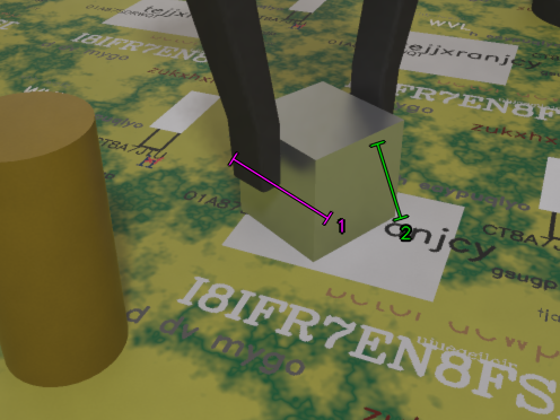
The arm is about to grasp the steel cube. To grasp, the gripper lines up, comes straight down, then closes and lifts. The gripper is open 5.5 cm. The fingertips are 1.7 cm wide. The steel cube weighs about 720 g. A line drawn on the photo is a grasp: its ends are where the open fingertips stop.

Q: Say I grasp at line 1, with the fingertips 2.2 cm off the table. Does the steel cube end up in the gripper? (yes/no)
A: yes
